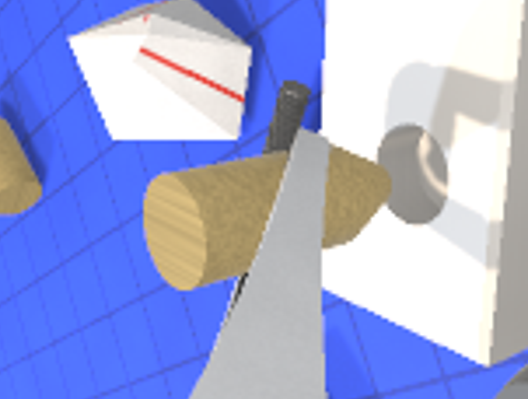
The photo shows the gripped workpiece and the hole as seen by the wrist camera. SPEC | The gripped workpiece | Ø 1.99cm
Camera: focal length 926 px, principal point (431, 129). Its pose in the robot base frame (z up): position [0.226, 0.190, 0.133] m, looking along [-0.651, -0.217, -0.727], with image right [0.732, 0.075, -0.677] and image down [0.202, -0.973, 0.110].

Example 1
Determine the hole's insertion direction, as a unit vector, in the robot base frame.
[0.00, 0.00, -1.00]
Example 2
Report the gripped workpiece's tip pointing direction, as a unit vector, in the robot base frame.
[0.02, 0.03, -1.00]
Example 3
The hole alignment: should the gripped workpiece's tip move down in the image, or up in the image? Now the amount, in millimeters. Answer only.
Up, 0.3 mm
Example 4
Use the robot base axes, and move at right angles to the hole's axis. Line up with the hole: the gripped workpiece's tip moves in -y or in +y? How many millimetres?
+y, 0.3 mm
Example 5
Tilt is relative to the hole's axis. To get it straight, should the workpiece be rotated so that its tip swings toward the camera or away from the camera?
Away from the camera
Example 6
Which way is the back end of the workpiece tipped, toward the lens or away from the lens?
Away from the lens
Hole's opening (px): (410, 174)
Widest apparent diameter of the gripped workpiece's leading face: 41 px
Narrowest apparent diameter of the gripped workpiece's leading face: 27 px
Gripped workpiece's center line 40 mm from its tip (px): (205, 224)
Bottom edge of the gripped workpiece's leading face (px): (382, 203)
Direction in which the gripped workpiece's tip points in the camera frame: [0.70, -0.14, 0.70]
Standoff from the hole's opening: 9.7 mm
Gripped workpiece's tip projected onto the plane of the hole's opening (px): (411, 176)
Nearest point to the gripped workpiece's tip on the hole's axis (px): (377, 181)
